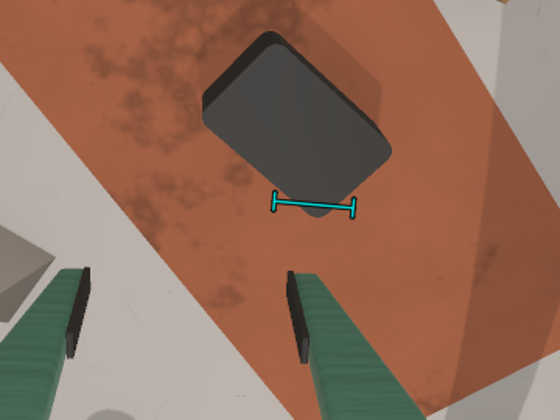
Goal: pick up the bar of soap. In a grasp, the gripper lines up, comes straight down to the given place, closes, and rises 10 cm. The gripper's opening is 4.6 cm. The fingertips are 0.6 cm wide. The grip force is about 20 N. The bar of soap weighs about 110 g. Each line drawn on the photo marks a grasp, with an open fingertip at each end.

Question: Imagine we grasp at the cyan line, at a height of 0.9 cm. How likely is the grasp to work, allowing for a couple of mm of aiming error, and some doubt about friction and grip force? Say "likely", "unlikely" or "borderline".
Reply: unlikely
